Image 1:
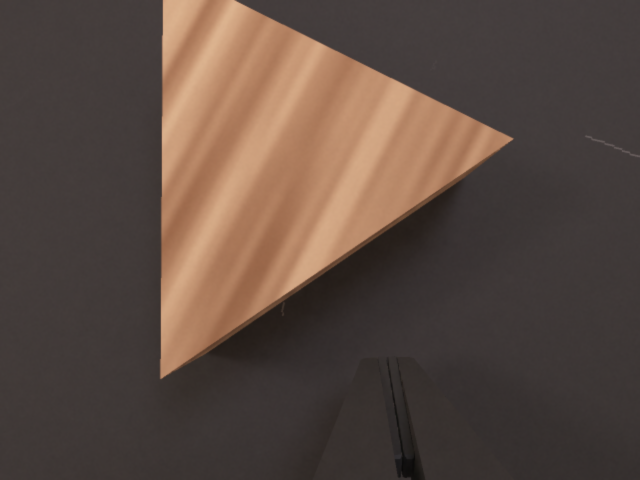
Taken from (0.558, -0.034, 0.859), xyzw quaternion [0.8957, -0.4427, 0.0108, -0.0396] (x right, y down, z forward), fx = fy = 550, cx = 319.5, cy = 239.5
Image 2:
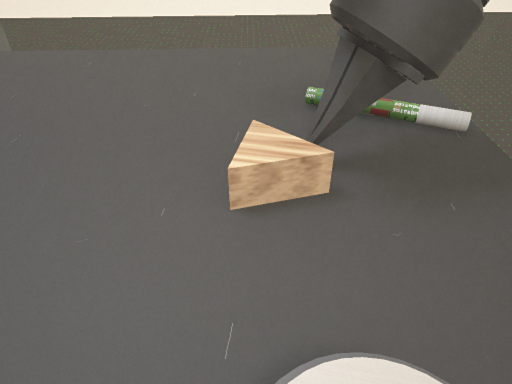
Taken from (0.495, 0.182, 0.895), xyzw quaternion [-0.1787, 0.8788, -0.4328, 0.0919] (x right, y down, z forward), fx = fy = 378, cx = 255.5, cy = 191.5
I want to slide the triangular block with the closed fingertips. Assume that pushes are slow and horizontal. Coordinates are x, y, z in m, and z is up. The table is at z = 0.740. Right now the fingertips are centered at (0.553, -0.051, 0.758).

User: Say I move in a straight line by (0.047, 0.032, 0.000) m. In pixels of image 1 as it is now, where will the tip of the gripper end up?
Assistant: (401, 62)

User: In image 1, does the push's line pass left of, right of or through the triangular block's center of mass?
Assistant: Right of it

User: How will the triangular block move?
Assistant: It slides, and turns counterclockwise by about 40° (seen from above).

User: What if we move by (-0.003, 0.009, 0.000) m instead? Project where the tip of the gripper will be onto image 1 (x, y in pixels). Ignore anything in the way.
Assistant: (339, 347)
